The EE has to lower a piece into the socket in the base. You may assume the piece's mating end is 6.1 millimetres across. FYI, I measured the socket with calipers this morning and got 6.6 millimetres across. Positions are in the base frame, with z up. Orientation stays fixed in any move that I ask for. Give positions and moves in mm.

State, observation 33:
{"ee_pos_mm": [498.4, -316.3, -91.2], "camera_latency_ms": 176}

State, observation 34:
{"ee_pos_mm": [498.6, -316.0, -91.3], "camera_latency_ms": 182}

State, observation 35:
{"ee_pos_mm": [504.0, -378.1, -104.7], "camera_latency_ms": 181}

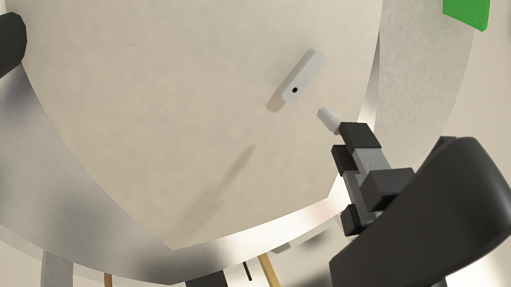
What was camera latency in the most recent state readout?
181 ms

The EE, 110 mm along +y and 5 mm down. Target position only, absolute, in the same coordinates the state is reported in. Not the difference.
[504.0, -268.1, -109.7]

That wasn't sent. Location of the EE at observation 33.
[498.4, -316.3, -91.2]

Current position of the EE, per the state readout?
[504.0, -378.1, -104.7]
